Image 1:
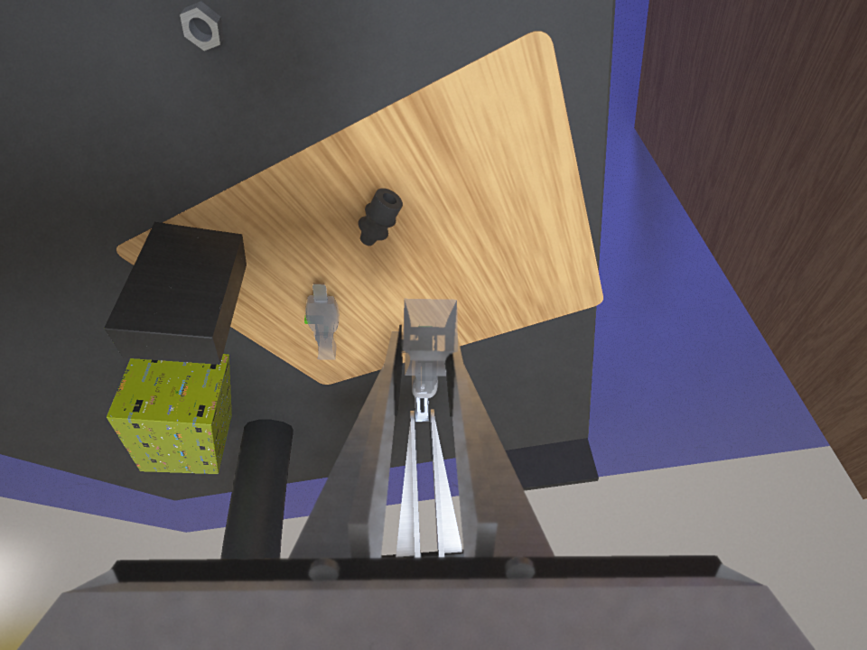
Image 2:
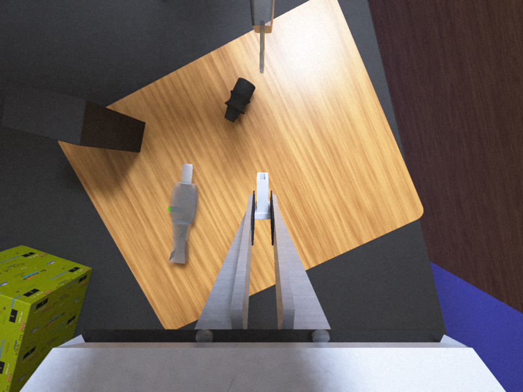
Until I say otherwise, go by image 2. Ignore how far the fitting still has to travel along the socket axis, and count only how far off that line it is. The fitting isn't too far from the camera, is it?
Yes, it is.
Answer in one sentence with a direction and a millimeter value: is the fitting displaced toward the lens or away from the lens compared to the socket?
It is displaced 5.1 mm away from the lens.
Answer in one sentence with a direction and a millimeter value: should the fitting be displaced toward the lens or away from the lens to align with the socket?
It should be displaced 5.1 mm toward the lens.
